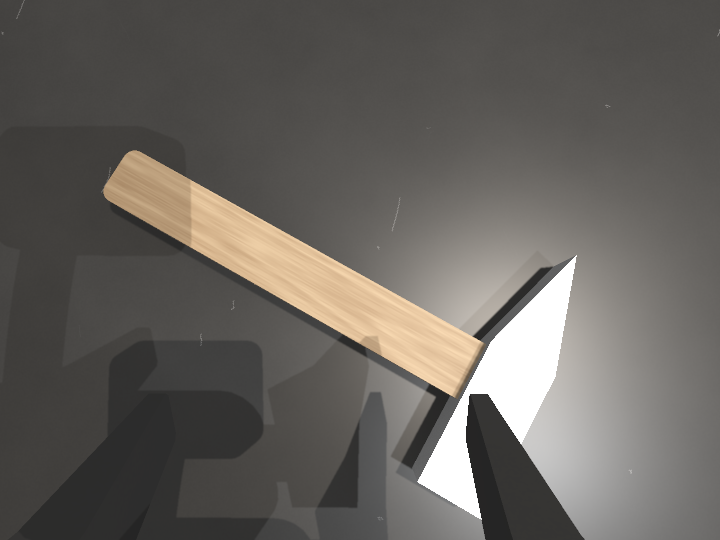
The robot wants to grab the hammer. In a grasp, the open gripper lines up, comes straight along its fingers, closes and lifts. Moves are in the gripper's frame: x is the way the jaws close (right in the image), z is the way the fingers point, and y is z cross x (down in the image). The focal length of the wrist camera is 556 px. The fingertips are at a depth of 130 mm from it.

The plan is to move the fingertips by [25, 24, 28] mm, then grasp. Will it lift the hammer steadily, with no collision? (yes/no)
no
